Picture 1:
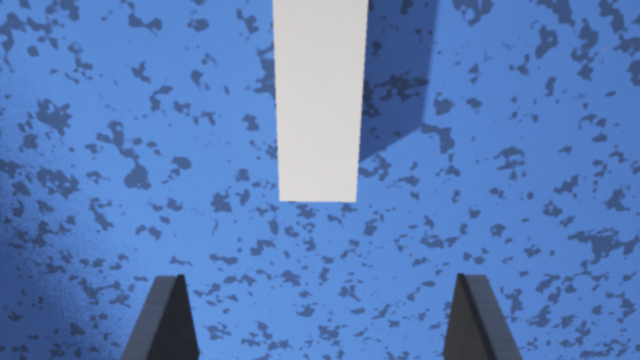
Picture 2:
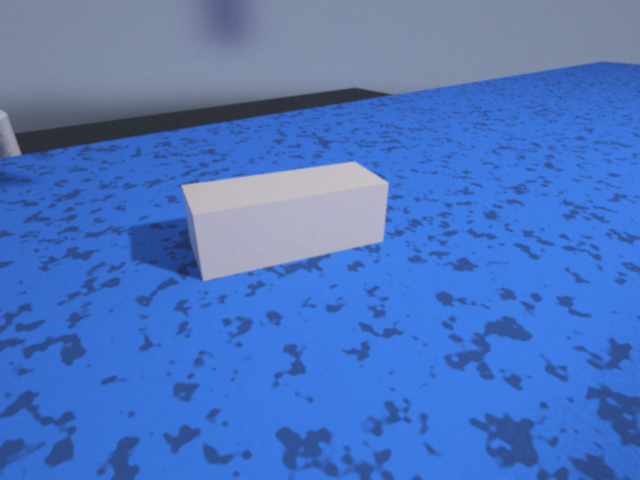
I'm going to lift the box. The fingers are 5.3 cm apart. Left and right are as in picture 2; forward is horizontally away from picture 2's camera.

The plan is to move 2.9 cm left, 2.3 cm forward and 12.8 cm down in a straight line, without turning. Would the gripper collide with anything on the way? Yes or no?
Yes
